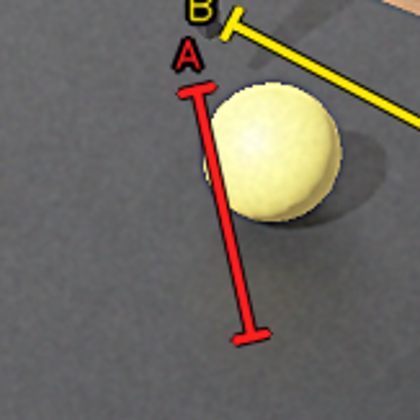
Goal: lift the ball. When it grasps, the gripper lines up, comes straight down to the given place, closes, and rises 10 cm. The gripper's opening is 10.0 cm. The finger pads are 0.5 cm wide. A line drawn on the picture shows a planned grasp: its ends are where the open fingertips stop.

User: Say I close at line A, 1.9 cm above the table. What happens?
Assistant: A finger catches its edge, and pushes it aside.
